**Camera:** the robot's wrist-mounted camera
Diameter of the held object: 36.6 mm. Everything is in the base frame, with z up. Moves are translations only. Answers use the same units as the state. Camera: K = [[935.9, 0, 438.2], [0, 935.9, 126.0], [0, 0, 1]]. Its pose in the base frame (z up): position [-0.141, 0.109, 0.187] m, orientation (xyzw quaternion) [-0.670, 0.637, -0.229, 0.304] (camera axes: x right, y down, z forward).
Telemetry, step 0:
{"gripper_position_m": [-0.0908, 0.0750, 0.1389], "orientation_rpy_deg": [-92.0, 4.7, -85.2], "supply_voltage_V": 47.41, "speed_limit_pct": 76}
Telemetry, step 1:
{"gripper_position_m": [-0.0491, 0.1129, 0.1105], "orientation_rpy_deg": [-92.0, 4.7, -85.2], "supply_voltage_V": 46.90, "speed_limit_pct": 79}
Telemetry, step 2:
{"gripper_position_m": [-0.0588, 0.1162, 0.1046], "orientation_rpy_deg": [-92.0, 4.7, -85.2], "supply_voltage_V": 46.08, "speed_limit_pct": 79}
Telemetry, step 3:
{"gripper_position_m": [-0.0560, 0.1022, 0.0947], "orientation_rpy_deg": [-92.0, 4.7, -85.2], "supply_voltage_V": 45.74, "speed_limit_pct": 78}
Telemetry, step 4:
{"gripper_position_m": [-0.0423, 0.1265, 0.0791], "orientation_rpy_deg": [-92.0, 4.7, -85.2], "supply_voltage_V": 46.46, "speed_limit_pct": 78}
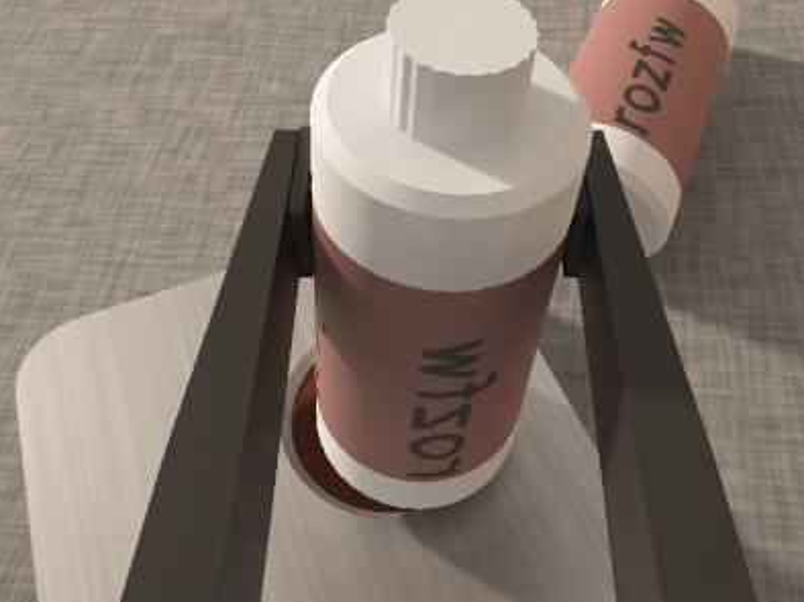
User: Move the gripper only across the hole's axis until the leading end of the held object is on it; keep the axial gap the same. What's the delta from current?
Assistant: [0.0036, 0.0049, 0.0002]

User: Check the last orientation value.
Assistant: [-92.0, 4.7, -85.2]

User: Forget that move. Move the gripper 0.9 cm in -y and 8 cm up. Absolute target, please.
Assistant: [-0.0423, 0.1175, 0.1591]
